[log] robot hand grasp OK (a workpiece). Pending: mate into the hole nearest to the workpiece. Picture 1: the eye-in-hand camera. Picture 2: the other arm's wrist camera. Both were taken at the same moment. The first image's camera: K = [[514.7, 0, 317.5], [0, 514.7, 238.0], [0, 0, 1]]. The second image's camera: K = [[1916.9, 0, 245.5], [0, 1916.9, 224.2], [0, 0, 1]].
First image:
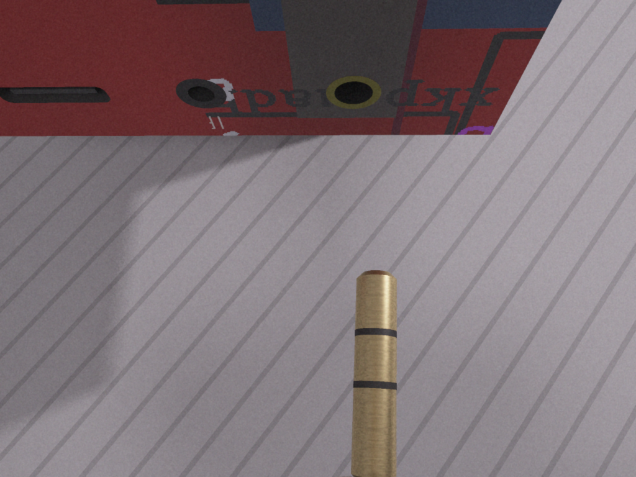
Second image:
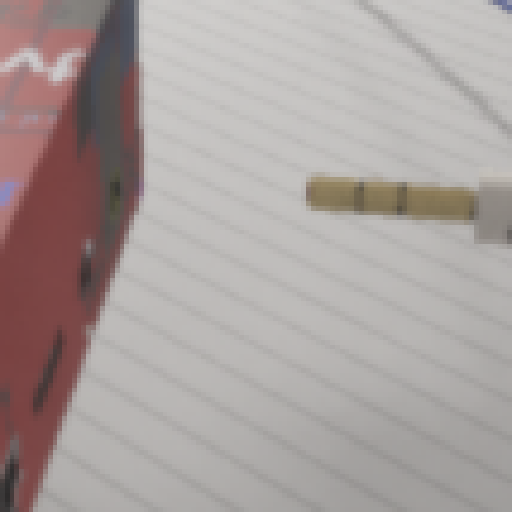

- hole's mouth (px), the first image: (353, 93)
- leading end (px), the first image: (376, 273)
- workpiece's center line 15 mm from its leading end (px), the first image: (375, 371)
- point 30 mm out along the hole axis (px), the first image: (354, 250)
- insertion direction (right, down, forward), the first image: [0.02, -0.94, 0.33]
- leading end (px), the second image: (307, 191)
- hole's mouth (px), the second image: (115, 194)
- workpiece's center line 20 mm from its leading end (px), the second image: (419, 201)
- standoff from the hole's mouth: 34.1 mm
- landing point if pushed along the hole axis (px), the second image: (118, 181)
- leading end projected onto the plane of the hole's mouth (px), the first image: (373, 90)
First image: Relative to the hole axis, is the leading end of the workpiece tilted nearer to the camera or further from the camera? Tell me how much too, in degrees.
1° nearer
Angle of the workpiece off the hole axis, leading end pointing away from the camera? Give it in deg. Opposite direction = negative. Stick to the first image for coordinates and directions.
-1
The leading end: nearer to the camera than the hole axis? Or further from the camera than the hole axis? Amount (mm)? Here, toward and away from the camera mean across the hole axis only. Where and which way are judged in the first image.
0.6 mm nearer
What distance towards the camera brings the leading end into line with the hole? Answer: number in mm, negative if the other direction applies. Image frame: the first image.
-0.6
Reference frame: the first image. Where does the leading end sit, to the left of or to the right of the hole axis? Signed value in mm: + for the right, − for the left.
3.6
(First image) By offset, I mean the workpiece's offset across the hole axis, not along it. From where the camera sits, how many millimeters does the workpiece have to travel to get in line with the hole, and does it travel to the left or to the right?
3.6 mm, to the left
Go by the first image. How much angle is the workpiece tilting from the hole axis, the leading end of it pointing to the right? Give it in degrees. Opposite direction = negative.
2
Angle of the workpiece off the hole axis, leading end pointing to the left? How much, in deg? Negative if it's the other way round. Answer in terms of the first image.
-2
